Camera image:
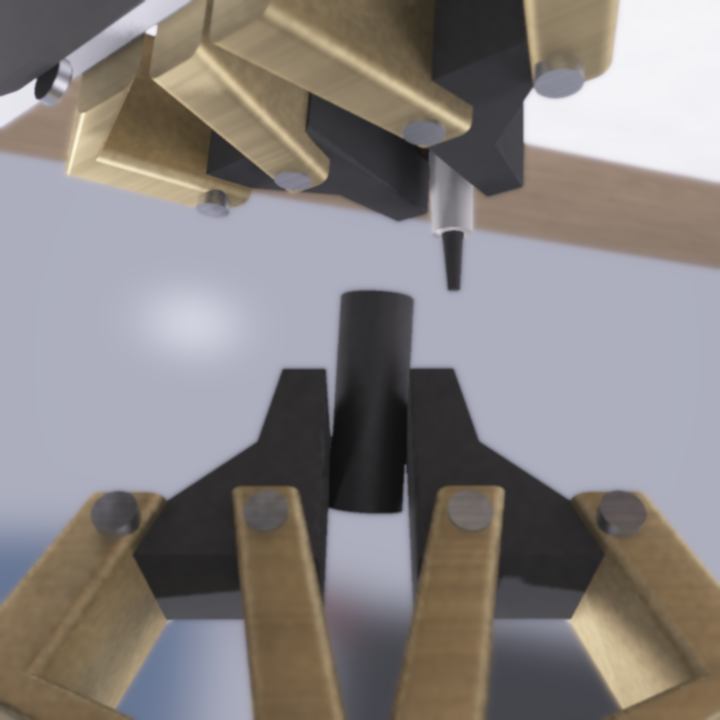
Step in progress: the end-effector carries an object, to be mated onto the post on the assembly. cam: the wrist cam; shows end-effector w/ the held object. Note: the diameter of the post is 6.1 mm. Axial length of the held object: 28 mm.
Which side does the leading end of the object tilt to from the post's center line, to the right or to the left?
Right

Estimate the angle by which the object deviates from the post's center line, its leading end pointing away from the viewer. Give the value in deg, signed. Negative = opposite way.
-5

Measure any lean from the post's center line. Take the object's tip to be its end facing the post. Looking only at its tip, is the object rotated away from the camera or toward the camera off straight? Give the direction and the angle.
Toward the camera, 5°

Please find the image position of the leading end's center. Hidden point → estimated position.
(377,296)

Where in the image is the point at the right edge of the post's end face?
(460,289)

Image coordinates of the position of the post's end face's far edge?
(453,291)

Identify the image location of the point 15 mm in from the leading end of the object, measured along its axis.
(371,408)

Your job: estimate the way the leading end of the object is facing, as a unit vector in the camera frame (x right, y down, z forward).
[0.06, -1.00, 0.08]

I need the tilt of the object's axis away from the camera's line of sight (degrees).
80

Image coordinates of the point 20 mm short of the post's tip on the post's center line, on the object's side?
(457,440)

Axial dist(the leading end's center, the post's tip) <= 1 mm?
Yes

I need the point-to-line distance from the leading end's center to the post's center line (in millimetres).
10.2
